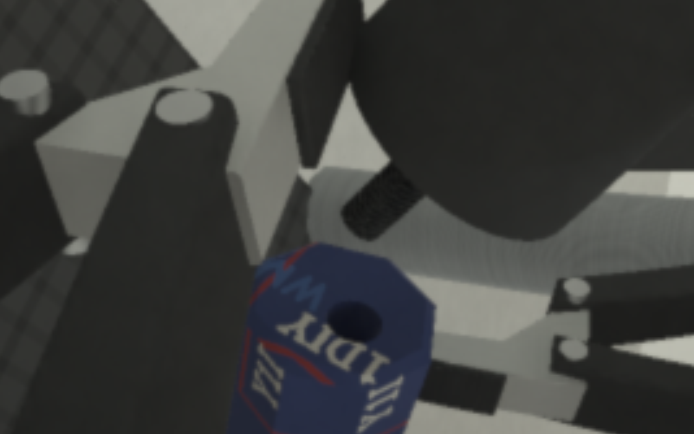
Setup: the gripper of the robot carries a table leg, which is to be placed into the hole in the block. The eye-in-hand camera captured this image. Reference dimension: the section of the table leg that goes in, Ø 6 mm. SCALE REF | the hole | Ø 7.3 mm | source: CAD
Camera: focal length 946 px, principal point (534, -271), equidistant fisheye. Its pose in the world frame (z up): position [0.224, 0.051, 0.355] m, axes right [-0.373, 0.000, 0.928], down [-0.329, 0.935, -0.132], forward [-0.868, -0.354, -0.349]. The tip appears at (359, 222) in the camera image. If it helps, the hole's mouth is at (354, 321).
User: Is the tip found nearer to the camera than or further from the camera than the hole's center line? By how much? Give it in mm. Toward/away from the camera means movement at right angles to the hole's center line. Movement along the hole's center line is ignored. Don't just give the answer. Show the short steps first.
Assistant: Tip at (359, 222), hole at (354, 321)
Gap along the axis ≈ 16.3 mm
Pushed straight in, it lands at (339, 304)
Its miss has a component of 12.3 px further from the camera
Scale that way ≈ 5.52 px/mm
Offset = 12.3 / 5.52 = 2.2 mm
Final answer: further, 2.2 mm
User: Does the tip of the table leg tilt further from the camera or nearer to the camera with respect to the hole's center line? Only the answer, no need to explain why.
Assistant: nearer
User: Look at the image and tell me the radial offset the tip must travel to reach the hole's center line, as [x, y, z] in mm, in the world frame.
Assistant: [0.6, 1.8, 2.7]
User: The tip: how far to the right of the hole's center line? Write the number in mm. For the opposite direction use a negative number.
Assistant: -2.4
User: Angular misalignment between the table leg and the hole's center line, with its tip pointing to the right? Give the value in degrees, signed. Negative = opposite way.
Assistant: -25
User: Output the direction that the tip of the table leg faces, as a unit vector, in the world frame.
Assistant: [-0.13, 0.65, -0.75]
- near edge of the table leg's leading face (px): (356, 237)
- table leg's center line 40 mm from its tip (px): (582, 8)
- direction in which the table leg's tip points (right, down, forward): [-0.65, 0.75, 0.15]
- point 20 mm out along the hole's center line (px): (382, 219)
